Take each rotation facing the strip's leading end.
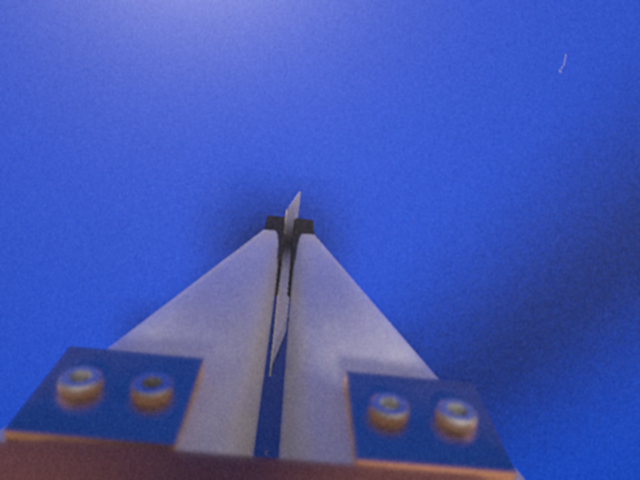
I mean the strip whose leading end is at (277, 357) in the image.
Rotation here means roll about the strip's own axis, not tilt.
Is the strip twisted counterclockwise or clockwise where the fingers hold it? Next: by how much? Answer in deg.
9° counterclockwise
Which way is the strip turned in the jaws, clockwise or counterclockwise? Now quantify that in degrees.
9° counterclockwise
